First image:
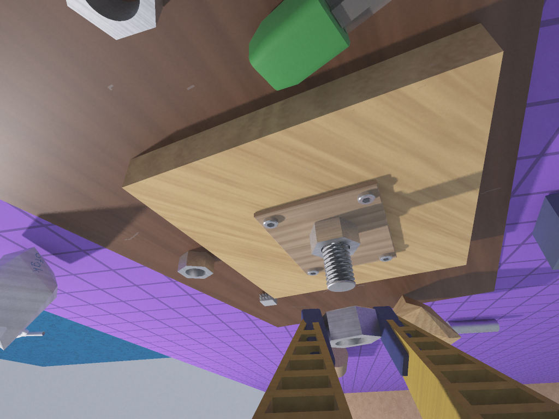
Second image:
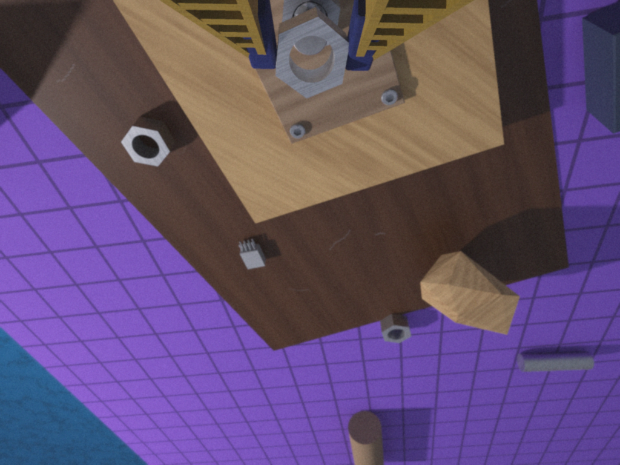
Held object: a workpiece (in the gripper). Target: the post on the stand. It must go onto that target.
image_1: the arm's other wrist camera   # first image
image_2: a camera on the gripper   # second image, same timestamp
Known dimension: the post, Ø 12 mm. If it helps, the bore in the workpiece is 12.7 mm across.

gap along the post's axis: 11 mm
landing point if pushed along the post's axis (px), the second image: (310, 36)
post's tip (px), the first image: (341, 287)
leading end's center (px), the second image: (310, 48)
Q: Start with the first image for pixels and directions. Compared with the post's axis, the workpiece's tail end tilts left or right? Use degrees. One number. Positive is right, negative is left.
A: 3
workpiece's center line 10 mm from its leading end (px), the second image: (311, 59)
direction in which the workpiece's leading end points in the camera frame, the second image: [-0.05, -0.66, 0.75]
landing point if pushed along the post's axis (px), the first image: (342, 287)
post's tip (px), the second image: (309, 36)
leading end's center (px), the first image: (346, 314)
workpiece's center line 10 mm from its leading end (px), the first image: (352, 341)
